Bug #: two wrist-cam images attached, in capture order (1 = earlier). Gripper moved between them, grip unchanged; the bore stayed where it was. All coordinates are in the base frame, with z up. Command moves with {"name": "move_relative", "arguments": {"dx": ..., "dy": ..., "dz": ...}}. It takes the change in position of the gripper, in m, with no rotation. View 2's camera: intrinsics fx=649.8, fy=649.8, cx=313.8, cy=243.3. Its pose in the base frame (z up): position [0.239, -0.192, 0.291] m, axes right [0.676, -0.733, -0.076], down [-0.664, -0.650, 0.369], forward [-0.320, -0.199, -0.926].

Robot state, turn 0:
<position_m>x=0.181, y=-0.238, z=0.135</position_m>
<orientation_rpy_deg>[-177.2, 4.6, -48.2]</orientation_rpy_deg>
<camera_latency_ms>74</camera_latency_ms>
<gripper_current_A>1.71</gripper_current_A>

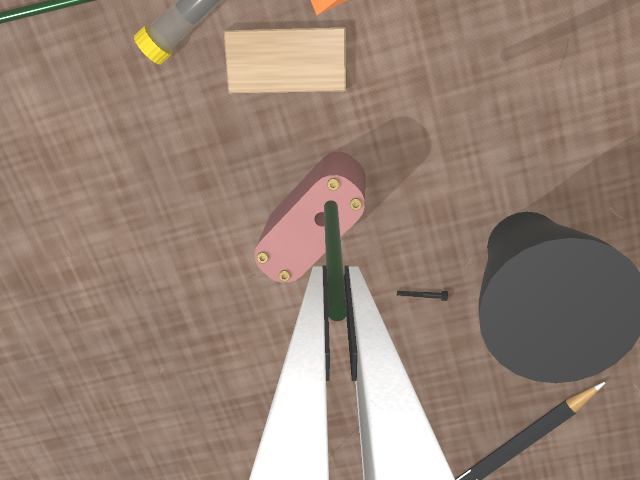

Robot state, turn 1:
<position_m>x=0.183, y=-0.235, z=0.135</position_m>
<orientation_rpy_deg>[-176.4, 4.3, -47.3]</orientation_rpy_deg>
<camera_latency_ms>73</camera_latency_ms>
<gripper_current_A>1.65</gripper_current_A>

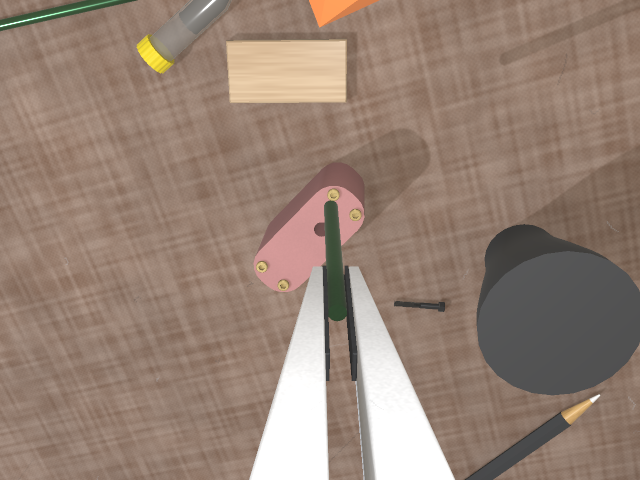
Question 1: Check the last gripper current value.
1.65 A
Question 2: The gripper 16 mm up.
{"name": "move_relative", "arguments": {"dx": 0.000, "dy": 0.000, "dz": 0.016}}
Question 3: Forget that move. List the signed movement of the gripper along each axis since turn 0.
x=0.002, y=0.003, z=0.000
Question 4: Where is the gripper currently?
x=0.183, y=-0.235, z=0.135
